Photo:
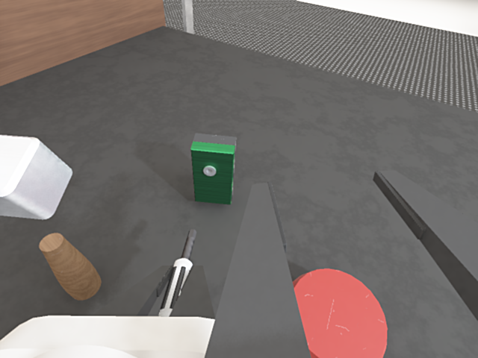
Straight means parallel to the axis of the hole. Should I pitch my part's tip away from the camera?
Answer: No.

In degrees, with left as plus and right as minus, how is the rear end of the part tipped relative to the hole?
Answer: +2°

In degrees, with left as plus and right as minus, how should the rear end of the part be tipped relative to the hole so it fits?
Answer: -2°

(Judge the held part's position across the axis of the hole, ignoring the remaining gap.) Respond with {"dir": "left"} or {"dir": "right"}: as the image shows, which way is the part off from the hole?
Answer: {"dir": "left"}

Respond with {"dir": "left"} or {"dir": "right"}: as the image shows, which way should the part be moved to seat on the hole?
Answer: {"dir": "right"}

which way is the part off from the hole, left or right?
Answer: left
